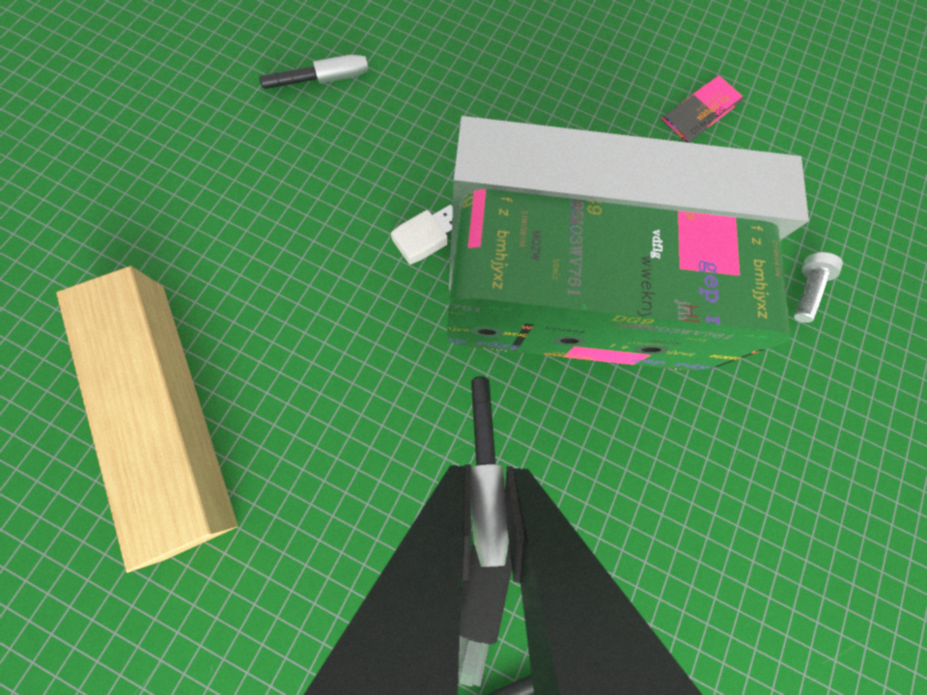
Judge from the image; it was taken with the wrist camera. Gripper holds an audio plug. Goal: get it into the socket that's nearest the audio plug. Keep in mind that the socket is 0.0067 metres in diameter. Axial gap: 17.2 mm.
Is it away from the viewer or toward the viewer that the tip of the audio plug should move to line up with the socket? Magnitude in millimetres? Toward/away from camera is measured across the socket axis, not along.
Away, 1.5 mm

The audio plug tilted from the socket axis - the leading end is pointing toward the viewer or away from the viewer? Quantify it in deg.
Away, 9°

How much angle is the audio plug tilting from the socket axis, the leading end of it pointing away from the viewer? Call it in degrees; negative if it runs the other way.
9

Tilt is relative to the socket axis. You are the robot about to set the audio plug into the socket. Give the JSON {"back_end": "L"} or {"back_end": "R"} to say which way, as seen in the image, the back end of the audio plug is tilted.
{"back_end": "R"}

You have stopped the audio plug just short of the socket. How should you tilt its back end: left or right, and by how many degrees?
Left, 9°
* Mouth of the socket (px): (487, 332)
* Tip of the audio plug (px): (480, 378)
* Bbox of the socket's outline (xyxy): [477, 329, 496, 334]
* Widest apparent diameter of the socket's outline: 19 px
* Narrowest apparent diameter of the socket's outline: 6 px
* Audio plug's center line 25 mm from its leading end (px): (485, 451)
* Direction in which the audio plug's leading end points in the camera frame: [-0.05, -0.91, 0.42]
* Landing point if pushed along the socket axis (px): (484, 330)
